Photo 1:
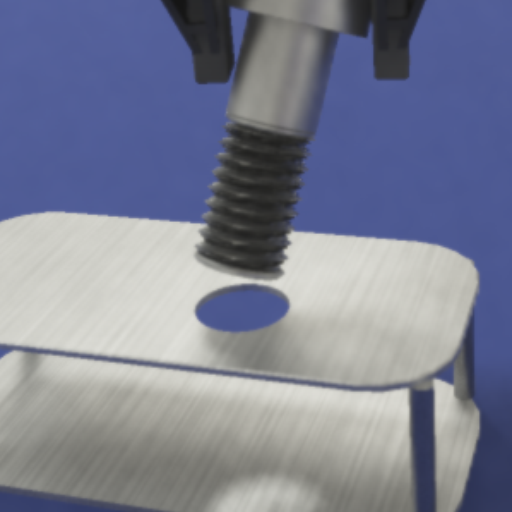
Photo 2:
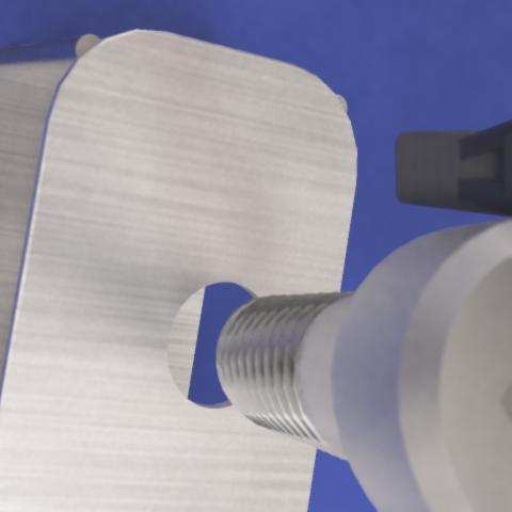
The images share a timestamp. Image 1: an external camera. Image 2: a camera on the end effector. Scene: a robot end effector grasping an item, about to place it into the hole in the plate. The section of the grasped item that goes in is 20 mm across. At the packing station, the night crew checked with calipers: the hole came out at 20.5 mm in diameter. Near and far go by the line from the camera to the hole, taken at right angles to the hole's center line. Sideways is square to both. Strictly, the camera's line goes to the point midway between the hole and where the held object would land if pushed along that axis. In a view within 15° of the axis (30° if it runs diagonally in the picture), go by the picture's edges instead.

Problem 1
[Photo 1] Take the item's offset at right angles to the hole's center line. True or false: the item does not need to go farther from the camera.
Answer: False

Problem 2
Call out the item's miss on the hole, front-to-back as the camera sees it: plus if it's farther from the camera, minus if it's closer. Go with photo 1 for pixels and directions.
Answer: -2.2 mm

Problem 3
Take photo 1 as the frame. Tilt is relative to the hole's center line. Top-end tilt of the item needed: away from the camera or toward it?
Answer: The top end needs tilting 16° toward the camera.

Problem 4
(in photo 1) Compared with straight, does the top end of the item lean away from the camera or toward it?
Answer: away

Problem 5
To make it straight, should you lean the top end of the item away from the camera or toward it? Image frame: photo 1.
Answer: toward

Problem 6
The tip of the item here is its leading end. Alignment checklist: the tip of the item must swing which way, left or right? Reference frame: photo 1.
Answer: right

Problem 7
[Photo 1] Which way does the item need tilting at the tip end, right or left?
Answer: Right
